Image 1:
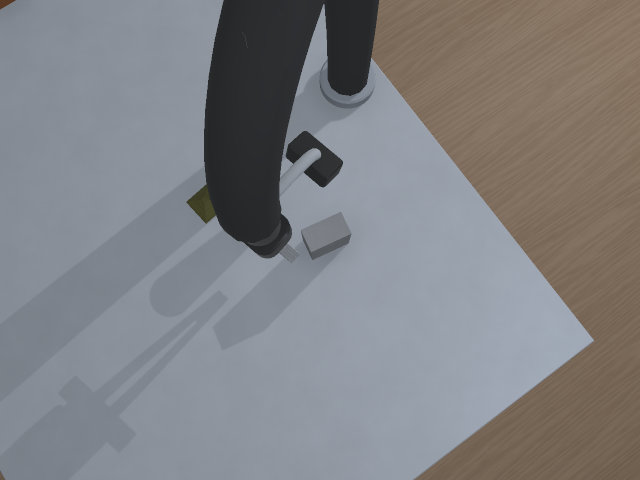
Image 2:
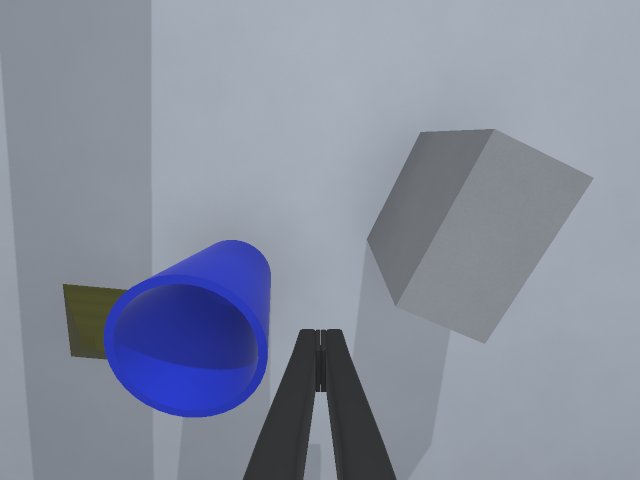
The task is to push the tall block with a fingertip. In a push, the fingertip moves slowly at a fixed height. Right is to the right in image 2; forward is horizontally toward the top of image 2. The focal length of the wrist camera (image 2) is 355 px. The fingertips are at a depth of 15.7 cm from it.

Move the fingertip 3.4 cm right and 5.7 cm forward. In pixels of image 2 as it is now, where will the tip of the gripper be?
[407, 225]

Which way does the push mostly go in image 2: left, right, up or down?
up

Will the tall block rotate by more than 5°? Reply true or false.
true

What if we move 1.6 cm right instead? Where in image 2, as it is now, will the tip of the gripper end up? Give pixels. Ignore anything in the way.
[357, 350]
